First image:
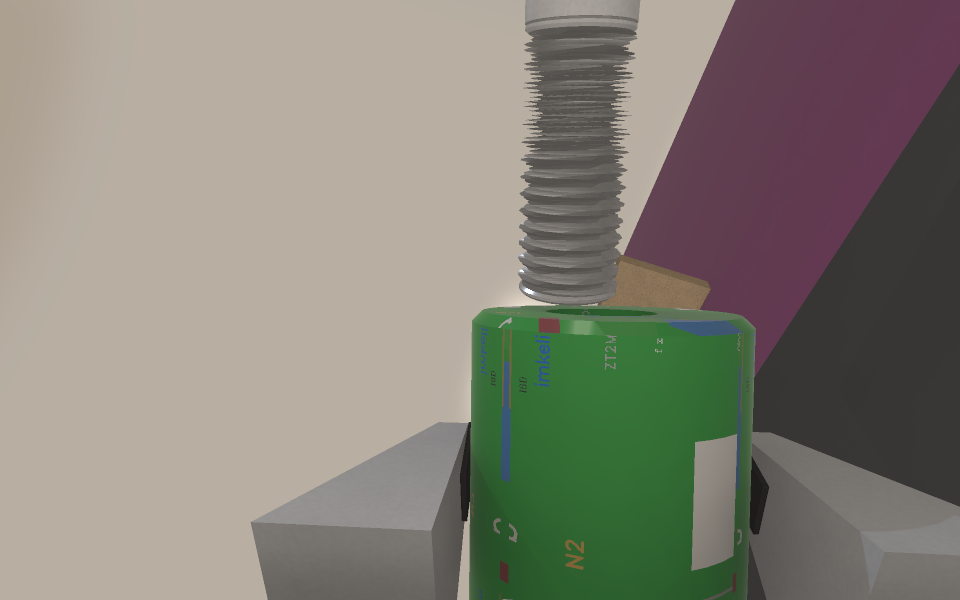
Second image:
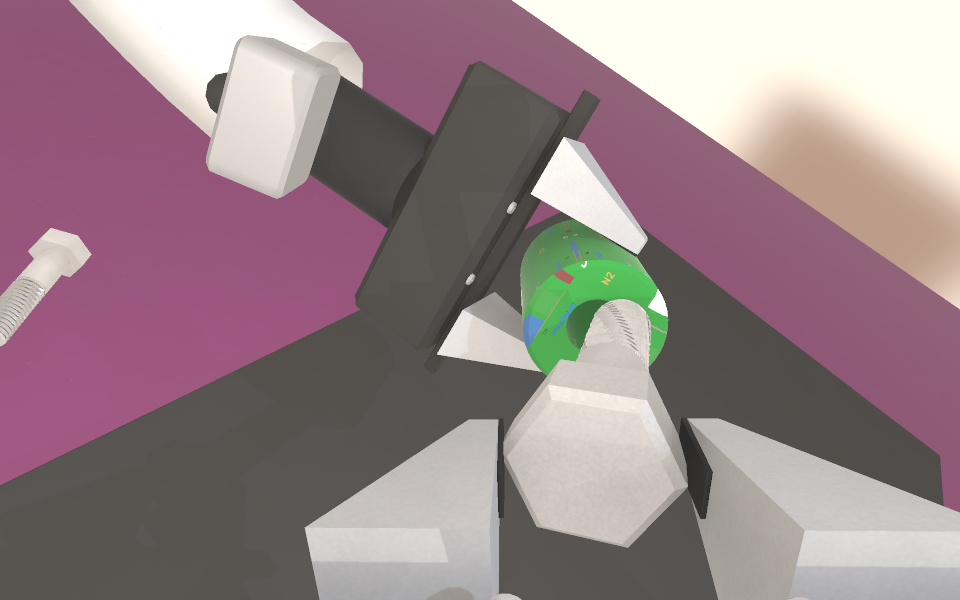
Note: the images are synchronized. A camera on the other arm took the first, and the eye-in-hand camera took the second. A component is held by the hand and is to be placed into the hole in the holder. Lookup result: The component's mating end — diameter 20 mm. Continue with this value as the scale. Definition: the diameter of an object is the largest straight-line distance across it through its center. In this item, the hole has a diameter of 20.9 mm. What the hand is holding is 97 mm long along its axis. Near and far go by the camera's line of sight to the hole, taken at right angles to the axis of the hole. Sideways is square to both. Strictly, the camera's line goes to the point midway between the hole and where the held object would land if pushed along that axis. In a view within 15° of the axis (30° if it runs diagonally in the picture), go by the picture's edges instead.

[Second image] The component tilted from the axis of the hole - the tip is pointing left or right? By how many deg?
Right, 10.4 degrees
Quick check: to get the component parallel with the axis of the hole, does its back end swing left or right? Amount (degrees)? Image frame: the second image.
Right, 10.4 degrees
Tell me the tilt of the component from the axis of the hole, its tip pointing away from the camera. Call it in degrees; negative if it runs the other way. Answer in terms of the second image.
12.4
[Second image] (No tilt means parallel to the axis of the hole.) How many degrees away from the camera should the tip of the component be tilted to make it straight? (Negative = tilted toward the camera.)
-12.4°
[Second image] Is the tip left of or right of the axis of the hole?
Right
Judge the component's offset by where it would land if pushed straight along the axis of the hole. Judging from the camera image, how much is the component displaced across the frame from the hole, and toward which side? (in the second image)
8 mm toward the right
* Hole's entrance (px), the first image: (600, 312)
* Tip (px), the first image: (566, 290)
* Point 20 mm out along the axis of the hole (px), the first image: (602, 205)
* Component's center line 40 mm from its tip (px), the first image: (578, 76)
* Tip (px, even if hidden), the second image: (621, 325)
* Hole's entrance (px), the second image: (595, 326)
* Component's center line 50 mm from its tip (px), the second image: (609, 379)
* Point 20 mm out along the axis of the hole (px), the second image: (604, 352)
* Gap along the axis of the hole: 4 mm
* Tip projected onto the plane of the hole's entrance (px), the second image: (619, 321)
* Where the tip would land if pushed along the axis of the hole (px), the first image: (566, 309)
